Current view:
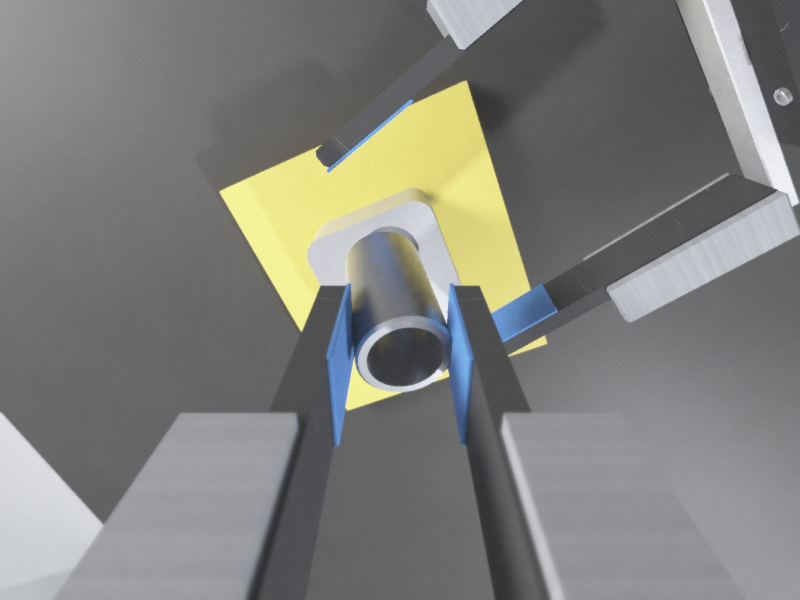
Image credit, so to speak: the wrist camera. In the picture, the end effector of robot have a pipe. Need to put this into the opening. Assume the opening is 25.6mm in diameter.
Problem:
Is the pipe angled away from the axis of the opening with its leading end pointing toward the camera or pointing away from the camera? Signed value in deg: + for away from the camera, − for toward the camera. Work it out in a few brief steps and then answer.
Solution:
Leading end at (382, 266)
30 mm back along its center line: (396, 320)
If it were straight, that would be at (378, 305)
The difference has a component of 14.7 px away from the camera
At about 3.27 px/mm, that's 14.7 / 3.27 = 4.5 mm
Its rear end leans asin(4.5 / 30) = 9° that way, so its leading end points toward the camera
Answer: -9
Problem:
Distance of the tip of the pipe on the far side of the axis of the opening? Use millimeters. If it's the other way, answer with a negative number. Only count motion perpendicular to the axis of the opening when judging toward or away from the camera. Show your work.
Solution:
Leading end at (382, 266), opening at (390, 255)
Gap along the axis ≈ 40.6 mm
Pushed straight in, it lands at (386, 231)
Its miss has a component of 23.1 px toward the camera
Scale that way ≈ 2.26 px/mm
Offset = 23.1 / 2.26 = 10.2 mm
Answer: -10.2
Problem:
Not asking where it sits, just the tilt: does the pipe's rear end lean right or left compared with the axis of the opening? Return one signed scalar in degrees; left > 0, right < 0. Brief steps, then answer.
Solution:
Leading end at (382, 266)
30 mm back along its center line: (396, 320)
If it were straight, that would be at (378, 305)
The difference has a component of 18.9 px right
At about 3.67 px/mm, that's 18.9 / 3.67 = 5.1 mm
Its rear end leans asin(5.1 / 30) = 10° that way, so its leading end points left
Answer: -10
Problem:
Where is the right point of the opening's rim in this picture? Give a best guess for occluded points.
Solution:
(419, 257)
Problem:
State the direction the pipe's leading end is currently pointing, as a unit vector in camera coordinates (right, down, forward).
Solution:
[-0.16, -0.56, 0.81]
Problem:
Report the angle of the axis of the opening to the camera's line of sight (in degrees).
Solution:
19°
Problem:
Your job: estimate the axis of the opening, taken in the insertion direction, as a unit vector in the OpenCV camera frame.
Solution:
[0.00, -0.43, 0.90]
